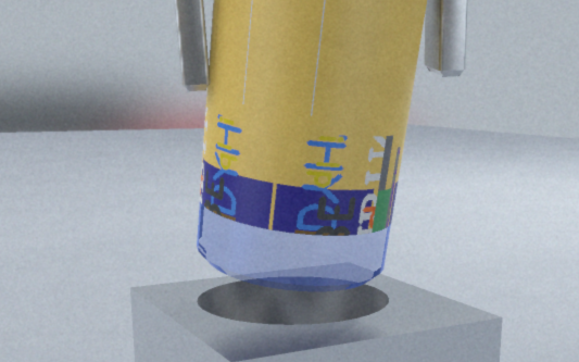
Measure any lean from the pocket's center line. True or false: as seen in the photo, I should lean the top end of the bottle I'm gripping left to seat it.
True
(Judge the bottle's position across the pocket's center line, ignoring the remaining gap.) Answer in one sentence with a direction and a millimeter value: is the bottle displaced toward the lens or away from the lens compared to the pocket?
It is displaced 5.7 mm toward the lens.
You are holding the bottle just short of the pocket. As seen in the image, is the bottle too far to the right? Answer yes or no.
No
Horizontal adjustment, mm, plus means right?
0.6 mm
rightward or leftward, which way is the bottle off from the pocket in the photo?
leftward
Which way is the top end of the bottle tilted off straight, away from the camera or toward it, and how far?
Toward the camera, 6 degrees
